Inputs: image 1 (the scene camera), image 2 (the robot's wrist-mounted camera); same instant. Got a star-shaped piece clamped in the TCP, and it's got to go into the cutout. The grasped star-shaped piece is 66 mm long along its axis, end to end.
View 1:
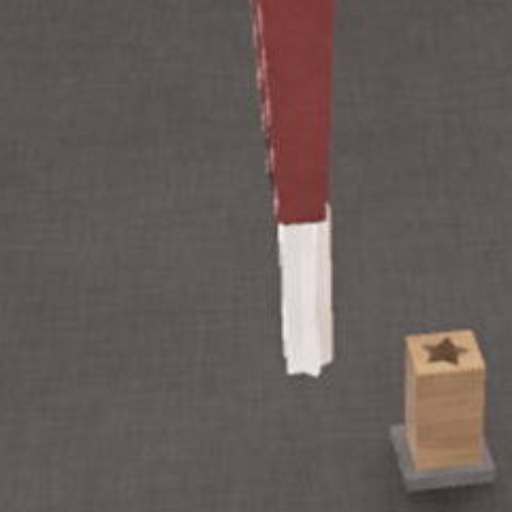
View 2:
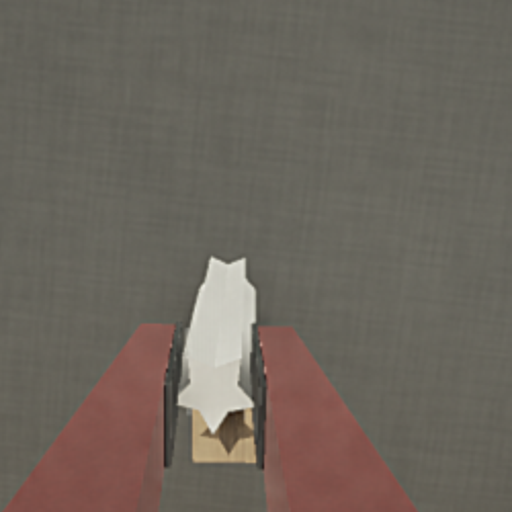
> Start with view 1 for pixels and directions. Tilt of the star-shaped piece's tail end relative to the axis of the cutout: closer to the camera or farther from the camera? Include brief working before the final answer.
If it were straight, the star-shaped piece would be seen about 54° from end-on
It's seen about 51° from end-on
Its tail end leans 54 - 51 = 3° closer to the camera, so its leading end points farther from the camera
So: closer

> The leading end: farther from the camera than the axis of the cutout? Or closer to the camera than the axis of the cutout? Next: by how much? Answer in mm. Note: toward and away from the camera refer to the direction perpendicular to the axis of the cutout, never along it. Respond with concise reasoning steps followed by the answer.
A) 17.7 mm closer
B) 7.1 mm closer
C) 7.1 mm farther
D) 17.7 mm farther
View 1: leading end at (307, 362), cutout at (444, 352)
View 2: leading end at (227, 280), cutout at (228, 427)
Let g be the gap along the axis, d the offset away from view 1's camera, and s the offset to the right in view 1
s ≈ -39.1 mm
In view 1 it looks -3.9 mm out along the axis: 0.81 g + 0.58 d + 0.03 s = -3.9
In view 2 it looks 0.5 mm across the axis (right is positive): 0.98 d - 0.19 s = 0.5
Solving: g = 1.7 mm, d = -7.1 mm
So: B
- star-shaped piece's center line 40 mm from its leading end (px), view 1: (303, 244)
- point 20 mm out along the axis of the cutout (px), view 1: (446, 293)
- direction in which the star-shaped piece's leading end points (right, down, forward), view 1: [-0.04, 0.74, 0.67]
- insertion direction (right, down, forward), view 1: [-0.03, 0.77, 0.64]
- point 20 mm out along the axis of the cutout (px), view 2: (229, 467)
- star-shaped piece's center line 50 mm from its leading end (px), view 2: (218, 354)
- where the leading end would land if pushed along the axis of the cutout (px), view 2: (227, 278)
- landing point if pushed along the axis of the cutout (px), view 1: (307, 367)

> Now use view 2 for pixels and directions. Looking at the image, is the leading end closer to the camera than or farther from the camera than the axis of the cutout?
closer

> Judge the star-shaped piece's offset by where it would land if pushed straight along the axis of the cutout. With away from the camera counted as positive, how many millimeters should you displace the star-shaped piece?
39.7 mm
